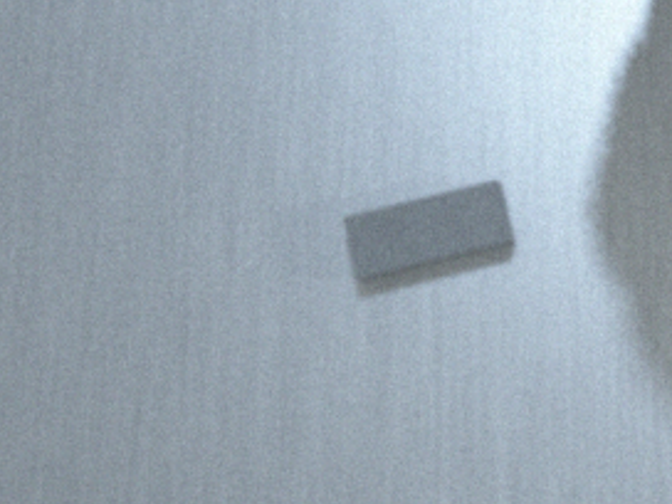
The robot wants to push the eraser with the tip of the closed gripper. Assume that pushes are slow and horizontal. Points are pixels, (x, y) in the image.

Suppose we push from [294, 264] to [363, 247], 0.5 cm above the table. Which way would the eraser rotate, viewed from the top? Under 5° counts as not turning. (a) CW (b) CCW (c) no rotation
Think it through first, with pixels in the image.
In the image, it goes mostly right.
The center of mass is at [430, 231].
The push's line passes through the center of mass.
Pushing right, through the center of mass, slides it with almost no turn.
Answer: c
